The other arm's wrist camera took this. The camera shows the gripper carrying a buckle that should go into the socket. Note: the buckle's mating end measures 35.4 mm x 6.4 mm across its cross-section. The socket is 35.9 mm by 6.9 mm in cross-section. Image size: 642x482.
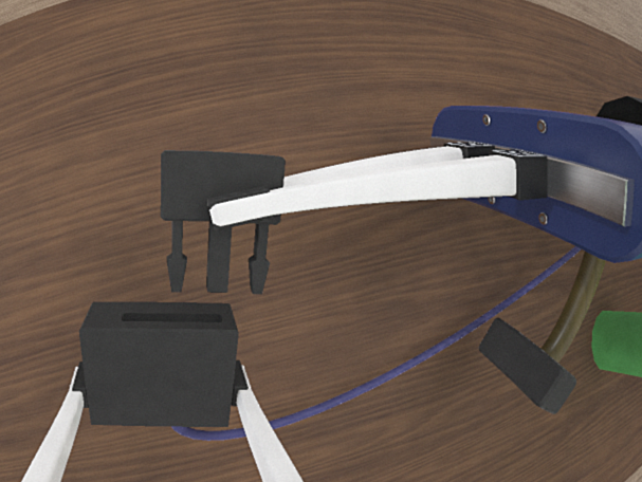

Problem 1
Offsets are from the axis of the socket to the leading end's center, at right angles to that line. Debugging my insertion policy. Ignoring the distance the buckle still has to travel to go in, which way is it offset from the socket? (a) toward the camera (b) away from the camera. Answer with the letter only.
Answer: b

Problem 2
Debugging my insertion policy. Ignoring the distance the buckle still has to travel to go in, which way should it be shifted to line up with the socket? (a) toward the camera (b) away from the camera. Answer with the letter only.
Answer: a

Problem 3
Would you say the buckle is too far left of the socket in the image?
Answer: No
